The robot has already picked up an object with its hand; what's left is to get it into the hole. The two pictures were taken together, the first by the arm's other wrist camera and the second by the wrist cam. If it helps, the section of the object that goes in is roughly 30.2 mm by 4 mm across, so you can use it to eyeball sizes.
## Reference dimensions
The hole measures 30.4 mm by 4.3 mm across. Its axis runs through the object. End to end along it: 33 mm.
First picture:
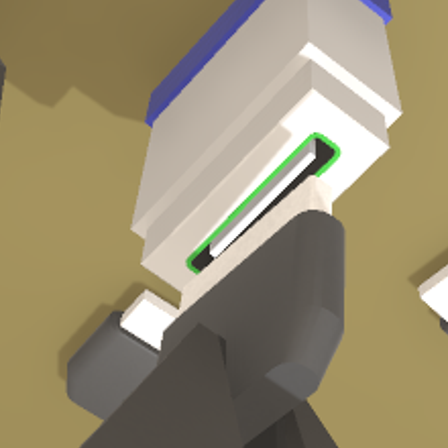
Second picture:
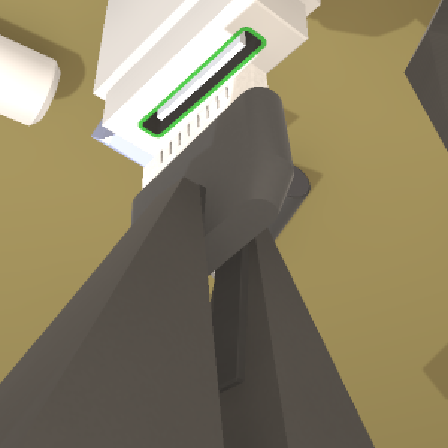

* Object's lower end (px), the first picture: (255, 239)
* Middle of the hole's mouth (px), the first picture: (261, 209)
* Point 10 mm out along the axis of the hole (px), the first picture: (260, 248)
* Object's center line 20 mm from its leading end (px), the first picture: (243, 344)
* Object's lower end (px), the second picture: (201, 123)
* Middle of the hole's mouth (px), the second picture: (199, 86)
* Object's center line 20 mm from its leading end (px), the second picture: (205, 198)
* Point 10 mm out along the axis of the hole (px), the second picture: (197, 123)
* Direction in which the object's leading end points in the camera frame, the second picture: [-0.03, -0.69, 0.72]
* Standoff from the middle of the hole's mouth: 9 mm
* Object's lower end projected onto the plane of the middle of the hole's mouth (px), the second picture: (203, 89)
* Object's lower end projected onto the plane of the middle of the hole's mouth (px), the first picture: (256, 204)
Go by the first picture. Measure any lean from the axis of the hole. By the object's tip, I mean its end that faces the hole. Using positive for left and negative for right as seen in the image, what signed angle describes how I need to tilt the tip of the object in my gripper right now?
3°
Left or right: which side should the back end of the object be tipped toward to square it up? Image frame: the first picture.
Right
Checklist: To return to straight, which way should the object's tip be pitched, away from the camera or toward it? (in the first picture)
The tip should be pitched 7° away from the camera.
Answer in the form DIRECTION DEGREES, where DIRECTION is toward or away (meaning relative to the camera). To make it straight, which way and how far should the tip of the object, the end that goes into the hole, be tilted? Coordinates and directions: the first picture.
away 7
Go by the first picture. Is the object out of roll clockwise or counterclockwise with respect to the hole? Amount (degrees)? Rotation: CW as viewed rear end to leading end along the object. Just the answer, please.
0 degrees
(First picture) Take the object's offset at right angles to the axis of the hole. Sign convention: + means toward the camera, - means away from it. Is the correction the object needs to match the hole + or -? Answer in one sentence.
The correction is -.
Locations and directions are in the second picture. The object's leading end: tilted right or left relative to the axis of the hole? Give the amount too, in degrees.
3 degrees left
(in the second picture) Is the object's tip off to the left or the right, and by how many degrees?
The left, 3°
